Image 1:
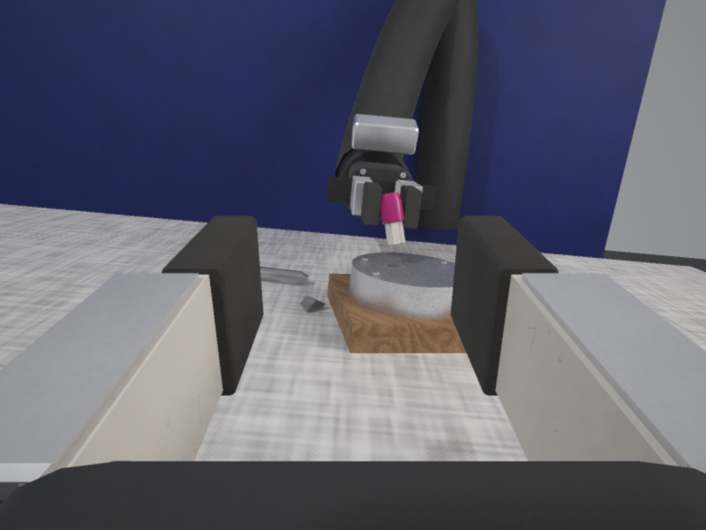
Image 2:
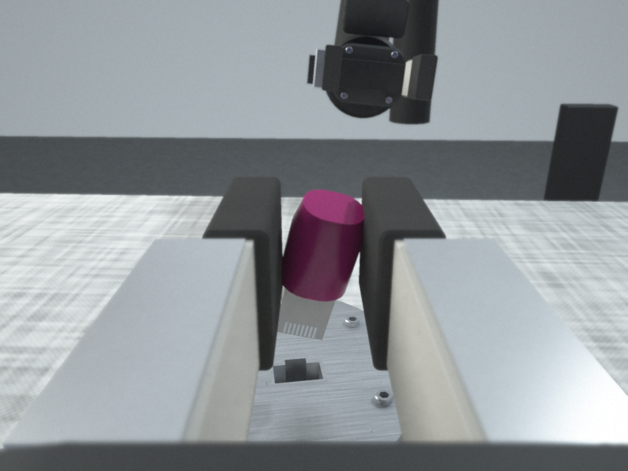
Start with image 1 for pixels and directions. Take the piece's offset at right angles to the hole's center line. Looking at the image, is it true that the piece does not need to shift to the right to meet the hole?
No

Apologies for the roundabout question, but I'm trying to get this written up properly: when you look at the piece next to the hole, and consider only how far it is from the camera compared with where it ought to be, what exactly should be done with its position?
Move it closer to the camera

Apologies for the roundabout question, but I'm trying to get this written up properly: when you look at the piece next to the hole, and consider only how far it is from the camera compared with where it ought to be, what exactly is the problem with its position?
It's too far from the camera

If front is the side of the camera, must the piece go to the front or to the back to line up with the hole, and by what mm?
To the front, 2.3 mm.

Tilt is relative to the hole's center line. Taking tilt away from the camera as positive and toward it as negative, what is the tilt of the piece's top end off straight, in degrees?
+11°

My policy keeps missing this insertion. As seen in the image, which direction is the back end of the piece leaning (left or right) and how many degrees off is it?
Left, 15 degrees

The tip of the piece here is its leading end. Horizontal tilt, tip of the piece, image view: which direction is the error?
Right
